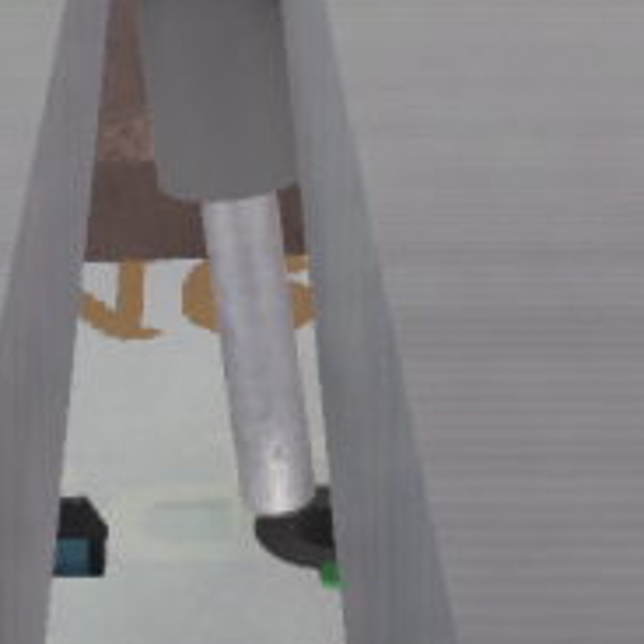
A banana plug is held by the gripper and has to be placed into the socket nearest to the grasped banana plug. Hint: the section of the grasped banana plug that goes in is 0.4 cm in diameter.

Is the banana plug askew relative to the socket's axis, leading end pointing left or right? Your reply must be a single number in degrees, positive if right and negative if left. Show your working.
Leading end at (280, 505)
20 mm back along its center line: (230, 136)
If it were straight, that would be at (267, 141)
The difference has a component of 38.0 px left
At about 19.3 px/mm, that's 38.0 / 19.3 = 2.0 mm
Its tail end leans asin(2.0 / 20) = 6° that way, so its leading end points right
So: 6

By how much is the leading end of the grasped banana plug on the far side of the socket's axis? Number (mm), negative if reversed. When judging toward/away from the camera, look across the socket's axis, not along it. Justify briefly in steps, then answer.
Leading end at (280, 505), socket at (333, 526)
Gap along the axis ≈ 1.2 mm
Pushed straight in, it lands at (281, 527)
Its miss has a component of 0.6 px away from the camera
Scale that way ≈ 10.26 px/mm
Offset = 0.6 / 10.26 = 0.1 mm
So: 0.1

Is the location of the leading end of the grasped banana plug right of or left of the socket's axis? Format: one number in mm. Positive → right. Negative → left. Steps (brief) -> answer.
Leading end at (280, 505), socket at (333, 526)
Gap along the axis ≈ 1.2 mm
Pushed straight in, it lands at (281, 527)
Its miss has a component of 52.2 px left
Scale that way ≈ 19.0 px/mm
Offset = 52.2 / 19.0 = 2.7 mm
So: -2.7

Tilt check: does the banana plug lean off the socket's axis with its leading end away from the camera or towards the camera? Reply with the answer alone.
towards

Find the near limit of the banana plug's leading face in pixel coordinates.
(280, 518)
